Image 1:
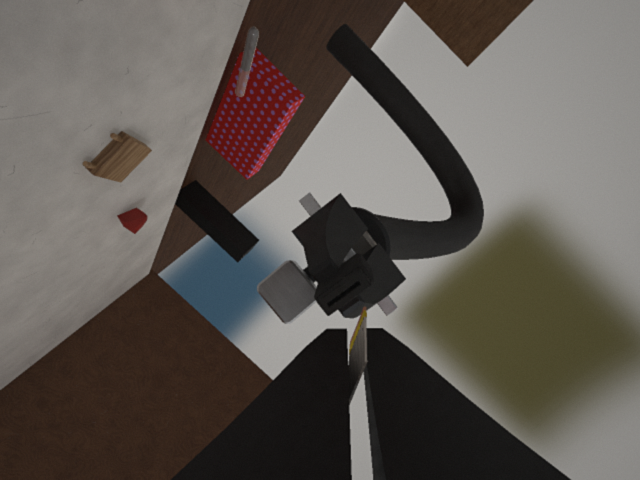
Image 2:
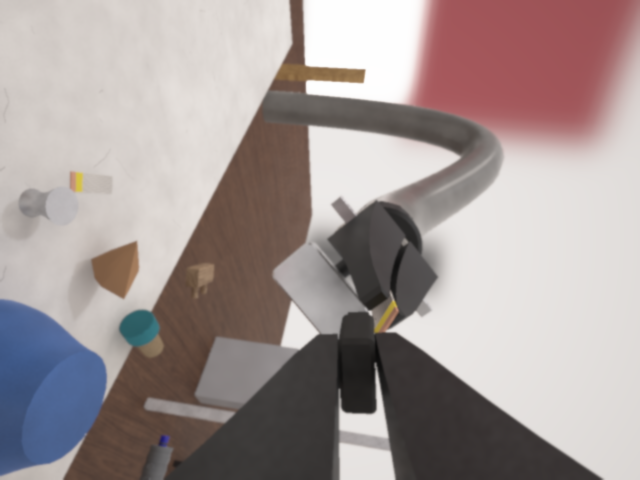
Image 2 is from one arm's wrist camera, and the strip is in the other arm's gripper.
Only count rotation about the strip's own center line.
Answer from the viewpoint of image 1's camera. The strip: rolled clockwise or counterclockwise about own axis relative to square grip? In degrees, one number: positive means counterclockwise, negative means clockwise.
-22
